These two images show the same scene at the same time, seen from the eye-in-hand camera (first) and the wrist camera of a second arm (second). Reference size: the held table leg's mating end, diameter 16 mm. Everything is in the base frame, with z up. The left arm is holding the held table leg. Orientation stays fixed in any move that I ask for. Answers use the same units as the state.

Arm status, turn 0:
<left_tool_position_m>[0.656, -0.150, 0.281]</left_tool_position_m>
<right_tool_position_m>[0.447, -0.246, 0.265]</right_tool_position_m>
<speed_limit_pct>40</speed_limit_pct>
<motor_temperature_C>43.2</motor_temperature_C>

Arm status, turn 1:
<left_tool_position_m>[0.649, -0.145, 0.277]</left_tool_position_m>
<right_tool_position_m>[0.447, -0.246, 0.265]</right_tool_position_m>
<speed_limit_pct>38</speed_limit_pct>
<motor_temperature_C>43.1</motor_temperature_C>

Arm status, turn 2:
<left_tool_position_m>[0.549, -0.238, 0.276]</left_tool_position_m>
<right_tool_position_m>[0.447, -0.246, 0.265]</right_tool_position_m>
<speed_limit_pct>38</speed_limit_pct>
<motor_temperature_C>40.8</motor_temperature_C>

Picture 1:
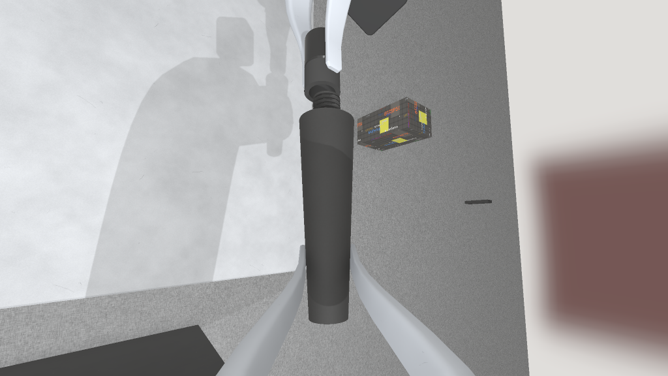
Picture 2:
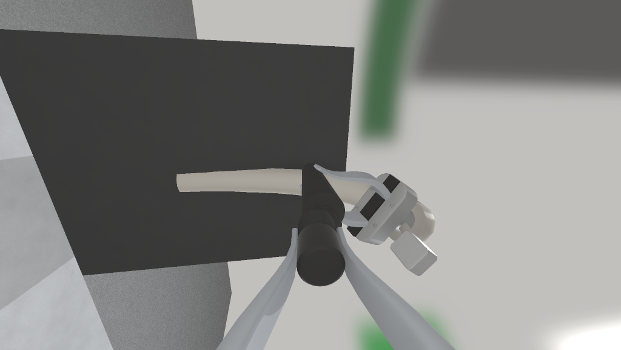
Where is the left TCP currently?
[0.549, -0.238, 0.276]
